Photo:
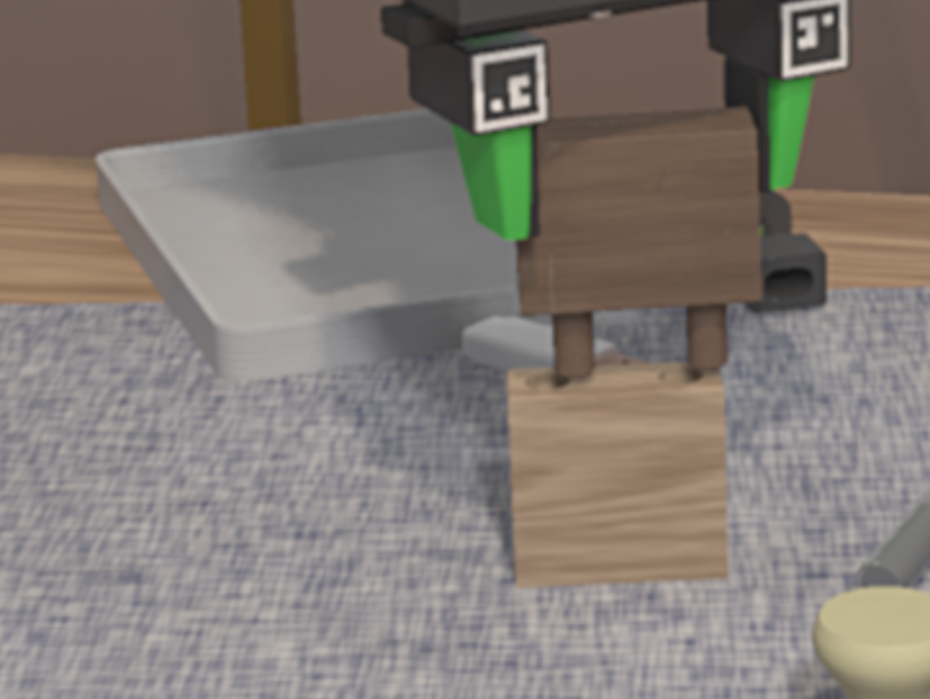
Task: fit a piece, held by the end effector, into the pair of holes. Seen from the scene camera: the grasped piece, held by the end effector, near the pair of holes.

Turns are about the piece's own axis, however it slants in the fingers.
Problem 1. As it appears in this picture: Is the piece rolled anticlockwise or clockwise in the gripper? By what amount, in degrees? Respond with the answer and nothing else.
Clockwise, 24.2°
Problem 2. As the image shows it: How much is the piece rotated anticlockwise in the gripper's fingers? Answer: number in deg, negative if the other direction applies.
-24.2
